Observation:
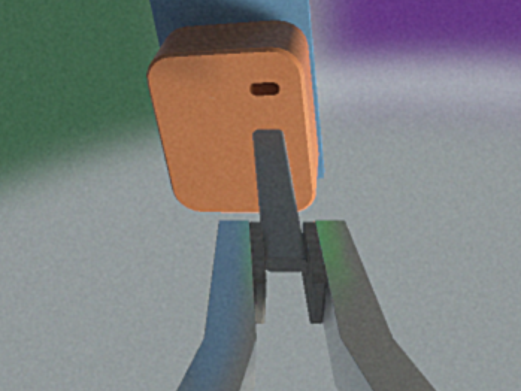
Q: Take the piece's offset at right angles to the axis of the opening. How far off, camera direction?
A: 3.5 mm too far from the camera.
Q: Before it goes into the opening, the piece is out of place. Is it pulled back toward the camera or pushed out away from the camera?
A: Pushed out
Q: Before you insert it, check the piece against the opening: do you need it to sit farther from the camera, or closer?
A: Closer
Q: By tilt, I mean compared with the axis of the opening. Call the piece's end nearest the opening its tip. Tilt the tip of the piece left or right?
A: Right
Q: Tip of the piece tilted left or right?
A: Left
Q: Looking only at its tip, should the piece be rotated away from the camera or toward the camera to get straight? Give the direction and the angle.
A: Toward the camera, 4°
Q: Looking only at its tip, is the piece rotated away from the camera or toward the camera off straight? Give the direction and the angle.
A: Away from the camera, 4°
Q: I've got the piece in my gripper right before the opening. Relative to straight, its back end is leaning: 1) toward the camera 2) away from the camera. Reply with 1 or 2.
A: 1
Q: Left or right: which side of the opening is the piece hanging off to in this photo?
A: right
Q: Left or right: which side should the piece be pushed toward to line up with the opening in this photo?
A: left
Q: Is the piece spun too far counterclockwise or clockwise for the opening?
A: Clockwise
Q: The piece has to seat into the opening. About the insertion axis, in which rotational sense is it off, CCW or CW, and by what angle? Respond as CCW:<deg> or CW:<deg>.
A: CW:9
